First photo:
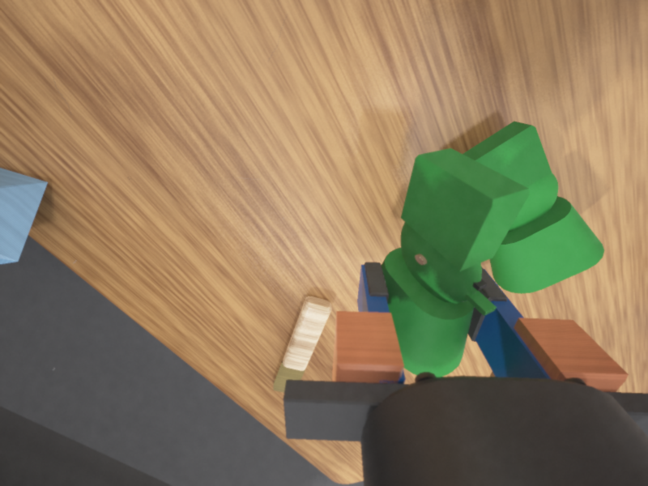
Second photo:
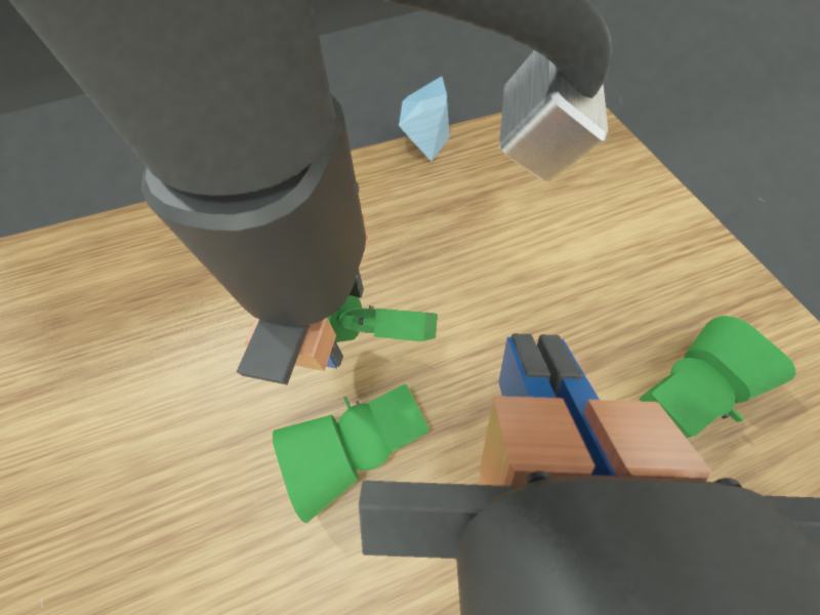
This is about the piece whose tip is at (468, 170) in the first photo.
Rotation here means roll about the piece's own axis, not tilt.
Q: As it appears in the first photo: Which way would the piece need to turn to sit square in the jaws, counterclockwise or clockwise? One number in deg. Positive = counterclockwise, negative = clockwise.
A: -27
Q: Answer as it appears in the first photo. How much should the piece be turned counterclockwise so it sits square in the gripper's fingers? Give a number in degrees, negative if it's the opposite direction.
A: -27
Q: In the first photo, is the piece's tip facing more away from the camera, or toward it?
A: Toward
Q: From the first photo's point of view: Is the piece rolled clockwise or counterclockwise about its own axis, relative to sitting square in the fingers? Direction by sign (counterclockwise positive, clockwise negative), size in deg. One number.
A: 27
